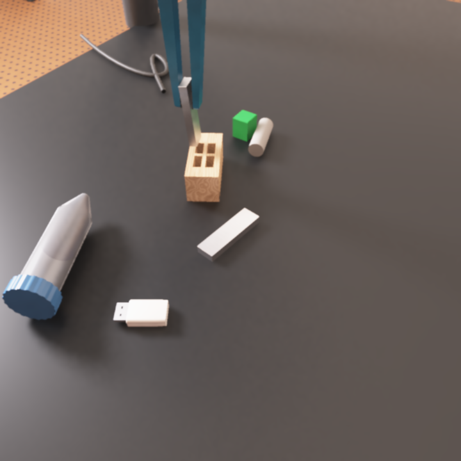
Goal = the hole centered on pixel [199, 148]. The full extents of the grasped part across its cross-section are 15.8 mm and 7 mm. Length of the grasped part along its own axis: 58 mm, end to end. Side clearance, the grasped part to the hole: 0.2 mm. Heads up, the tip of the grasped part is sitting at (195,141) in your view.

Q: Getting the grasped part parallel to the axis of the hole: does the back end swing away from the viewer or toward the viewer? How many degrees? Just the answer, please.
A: toward, 1°
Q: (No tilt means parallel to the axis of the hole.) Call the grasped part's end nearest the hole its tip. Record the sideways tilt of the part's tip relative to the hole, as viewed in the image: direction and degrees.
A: Right, 5°
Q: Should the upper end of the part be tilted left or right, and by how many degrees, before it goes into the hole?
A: Right, 5 degrees
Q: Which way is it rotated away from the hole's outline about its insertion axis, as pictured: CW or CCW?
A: CW
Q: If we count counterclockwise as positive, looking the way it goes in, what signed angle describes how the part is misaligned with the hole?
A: -10°
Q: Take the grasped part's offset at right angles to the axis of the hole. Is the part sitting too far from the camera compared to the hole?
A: Yes
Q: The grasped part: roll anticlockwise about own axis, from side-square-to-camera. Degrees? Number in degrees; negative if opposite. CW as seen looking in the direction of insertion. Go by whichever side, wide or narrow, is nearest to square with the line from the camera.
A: -21
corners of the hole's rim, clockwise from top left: (196,142), (204,143), (202,153), (194,153)
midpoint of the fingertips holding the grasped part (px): (188,105)
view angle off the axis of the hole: 55°
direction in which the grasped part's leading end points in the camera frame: [0.09, 0.70, 0.71]
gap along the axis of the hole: 4 mm
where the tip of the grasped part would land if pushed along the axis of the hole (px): (195,145)
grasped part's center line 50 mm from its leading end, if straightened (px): (191,90)
